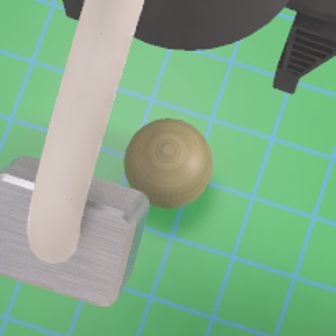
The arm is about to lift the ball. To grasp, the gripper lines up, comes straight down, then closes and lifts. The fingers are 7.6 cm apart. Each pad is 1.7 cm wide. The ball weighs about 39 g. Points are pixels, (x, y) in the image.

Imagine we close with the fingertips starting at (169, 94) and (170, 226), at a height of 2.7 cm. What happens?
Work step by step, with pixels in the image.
Way in: clear.
The fingers overlap it by 2.2 cm from their tips.
Width at the pads: 4.8 cm
Once gripped, the pads press on it about 10° from head-on.
Weight: about 39 g
Center of mass: (168, 163), 0.1 cm horizontally from the middle of where it's gripped
The pads can hold that.
Answer: It's held firmly, and lifts cleanly.
